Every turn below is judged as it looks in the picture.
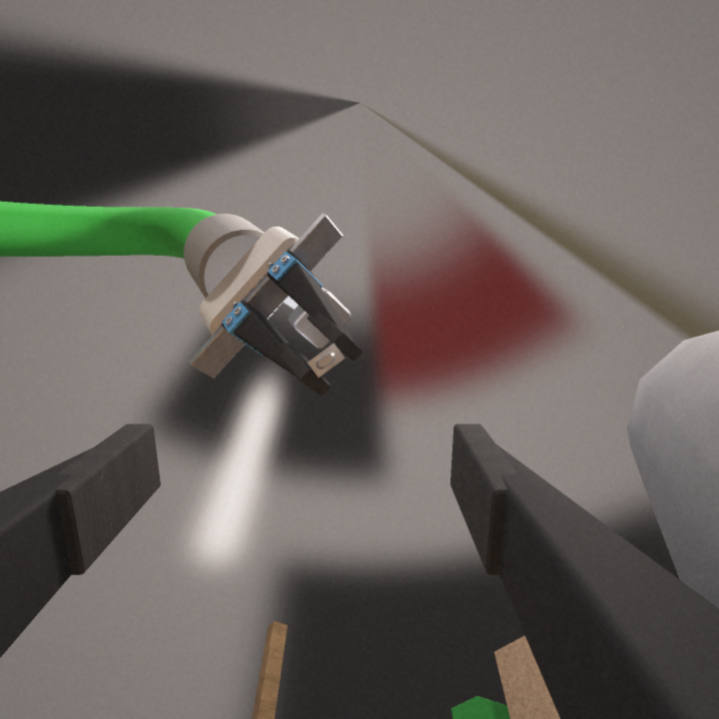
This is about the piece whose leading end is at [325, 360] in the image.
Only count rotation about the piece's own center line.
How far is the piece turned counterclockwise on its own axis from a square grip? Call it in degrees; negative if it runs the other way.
-11
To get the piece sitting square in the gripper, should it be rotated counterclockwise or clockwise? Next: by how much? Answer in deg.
11° counterclockwise
